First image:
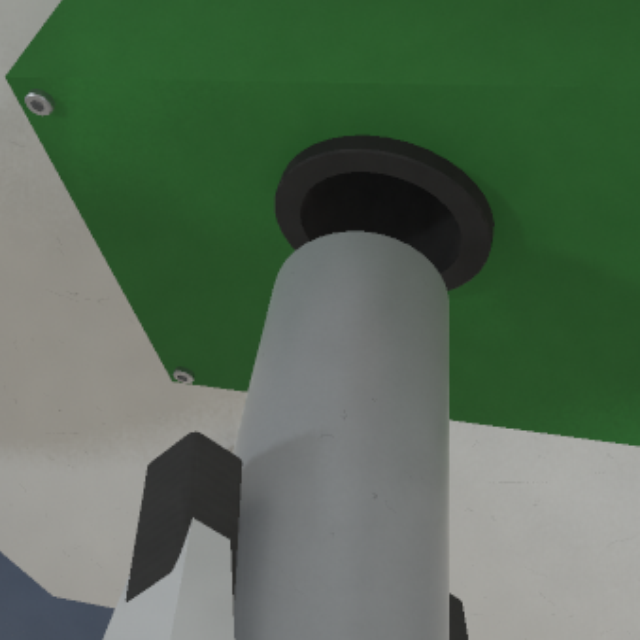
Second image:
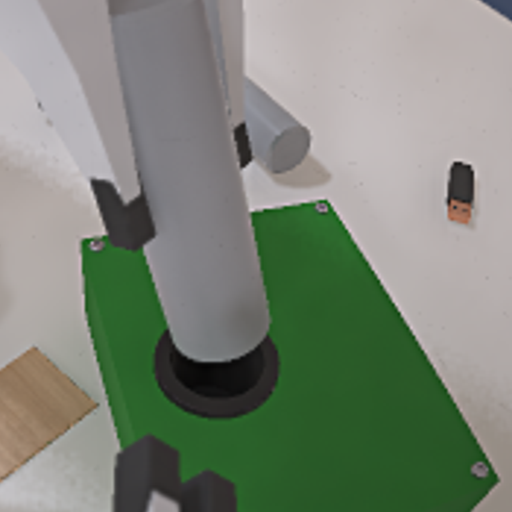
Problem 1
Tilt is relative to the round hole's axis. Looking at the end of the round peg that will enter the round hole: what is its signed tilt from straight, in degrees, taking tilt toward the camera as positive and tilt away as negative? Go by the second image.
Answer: 4°

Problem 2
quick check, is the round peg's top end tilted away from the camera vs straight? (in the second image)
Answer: yes

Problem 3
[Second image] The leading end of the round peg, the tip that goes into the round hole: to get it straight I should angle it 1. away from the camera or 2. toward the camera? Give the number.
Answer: 1

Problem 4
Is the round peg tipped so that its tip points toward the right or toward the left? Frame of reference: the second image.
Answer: Its tip points toward the right.

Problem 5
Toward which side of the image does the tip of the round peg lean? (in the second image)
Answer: Right
